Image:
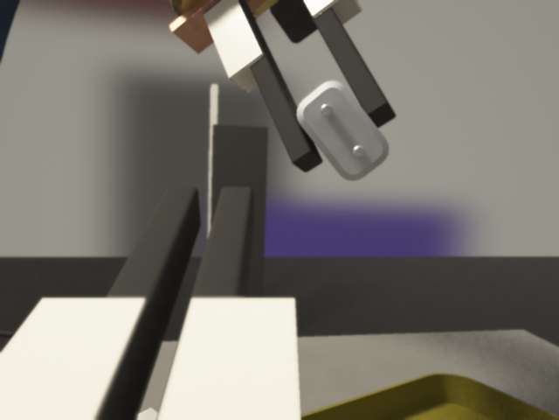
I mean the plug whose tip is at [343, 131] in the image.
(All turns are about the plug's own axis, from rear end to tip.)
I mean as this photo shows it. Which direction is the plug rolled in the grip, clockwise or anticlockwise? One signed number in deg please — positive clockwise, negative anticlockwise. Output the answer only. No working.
-6

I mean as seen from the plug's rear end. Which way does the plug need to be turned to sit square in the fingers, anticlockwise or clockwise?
anticlockwise

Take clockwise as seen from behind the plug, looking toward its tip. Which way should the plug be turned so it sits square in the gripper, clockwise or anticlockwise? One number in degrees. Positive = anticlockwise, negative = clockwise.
6

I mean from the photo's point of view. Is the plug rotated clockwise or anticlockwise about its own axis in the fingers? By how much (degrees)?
6° anticlockwise
